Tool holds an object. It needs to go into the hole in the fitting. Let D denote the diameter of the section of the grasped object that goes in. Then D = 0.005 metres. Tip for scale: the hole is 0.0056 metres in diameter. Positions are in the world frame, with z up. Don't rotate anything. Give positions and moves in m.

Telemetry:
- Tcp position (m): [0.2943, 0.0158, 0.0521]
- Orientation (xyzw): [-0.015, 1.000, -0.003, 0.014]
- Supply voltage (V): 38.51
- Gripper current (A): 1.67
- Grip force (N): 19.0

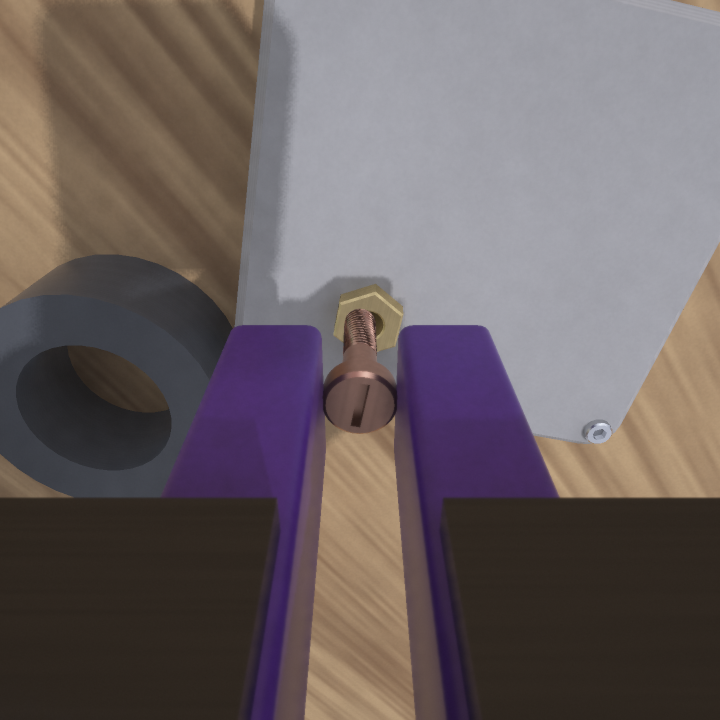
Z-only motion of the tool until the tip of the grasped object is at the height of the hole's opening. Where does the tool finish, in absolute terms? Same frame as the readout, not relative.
[0.2943, 0.0158, 0.0413]
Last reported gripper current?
1.67 A
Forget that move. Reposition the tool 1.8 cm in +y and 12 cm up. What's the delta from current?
[0.0000, 0.0180, 0.1200]
